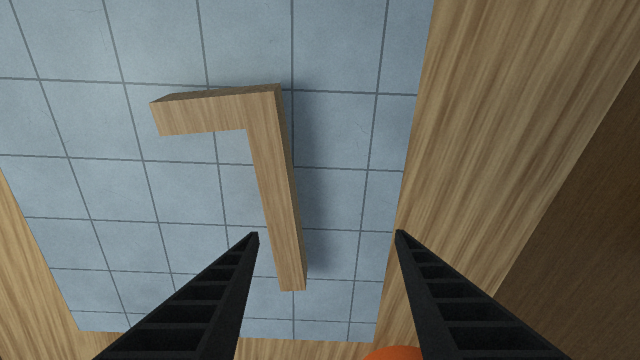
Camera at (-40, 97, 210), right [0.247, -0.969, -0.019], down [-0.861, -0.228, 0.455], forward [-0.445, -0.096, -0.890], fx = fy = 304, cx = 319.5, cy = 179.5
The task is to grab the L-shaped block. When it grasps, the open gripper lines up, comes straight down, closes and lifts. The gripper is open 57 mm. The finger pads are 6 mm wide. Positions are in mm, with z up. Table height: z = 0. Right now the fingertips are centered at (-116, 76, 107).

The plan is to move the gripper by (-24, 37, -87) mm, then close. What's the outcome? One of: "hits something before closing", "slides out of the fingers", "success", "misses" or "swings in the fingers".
success
